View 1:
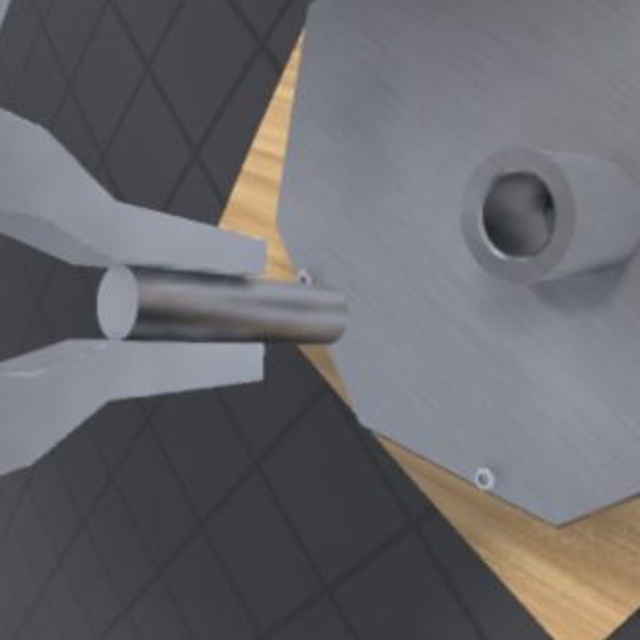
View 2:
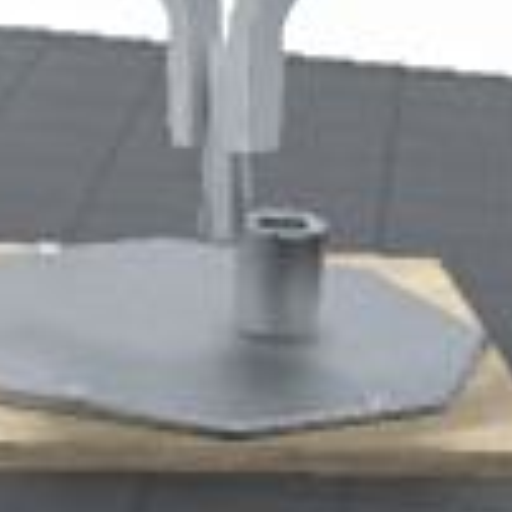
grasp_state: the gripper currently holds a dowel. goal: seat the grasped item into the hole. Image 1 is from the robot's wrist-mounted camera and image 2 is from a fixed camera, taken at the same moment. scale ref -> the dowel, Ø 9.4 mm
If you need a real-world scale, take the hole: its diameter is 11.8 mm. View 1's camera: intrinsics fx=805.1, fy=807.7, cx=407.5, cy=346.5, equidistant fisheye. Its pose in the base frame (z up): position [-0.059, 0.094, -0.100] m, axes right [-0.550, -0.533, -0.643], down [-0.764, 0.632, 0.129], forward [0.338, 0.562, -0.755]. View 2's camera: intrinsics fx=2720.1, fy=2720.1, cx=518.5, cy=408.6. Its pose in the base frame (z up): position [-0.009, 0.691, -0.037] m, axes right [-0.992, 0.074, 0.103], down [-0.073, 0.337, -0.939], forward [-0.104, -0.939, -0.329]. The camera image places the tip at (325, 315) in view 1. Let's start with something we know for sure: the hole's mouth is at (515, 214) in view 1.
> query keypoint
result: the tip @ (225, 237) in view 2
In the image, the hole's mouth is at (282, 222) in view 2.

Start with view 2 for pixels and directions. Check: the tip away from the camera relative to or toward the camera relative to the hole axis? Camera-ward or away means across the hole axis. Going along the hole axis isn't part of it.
Toward
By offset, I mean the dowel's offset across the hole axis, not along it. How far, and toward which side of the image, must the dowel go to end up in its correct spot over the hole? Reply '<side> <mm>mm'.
right 11.5mm
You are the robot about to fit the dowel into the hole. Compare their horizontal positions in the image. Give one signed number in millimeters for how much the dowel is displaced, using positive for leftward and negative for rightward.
+11.5 mm
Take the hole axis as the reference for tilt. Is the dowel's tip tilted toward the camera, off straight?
Yes.
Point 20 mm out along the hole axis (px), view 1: (423, 214)
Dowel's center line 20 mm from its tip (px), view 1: (231, 309)
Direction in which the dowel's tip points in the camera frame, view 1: [0.59, 0.01, 0.81]
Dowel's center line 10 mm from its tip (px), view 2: (225, 187)
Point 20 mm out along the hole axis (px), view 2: (290, 130)
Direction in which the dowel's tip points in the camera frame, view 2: [-0.03, 0.98, 0.19]
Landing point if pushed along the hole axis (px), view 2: (223, 263)
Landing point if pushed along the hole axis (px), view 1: (349, 312)
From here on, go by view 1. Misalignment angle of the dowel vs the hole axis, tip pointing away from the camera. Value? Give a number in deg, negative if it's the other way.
+4
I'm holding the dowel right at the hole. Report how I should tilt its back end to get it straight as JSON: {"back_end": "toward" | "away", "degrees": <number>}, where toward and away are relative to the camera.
{"back_end": "away", "degrees": 4}
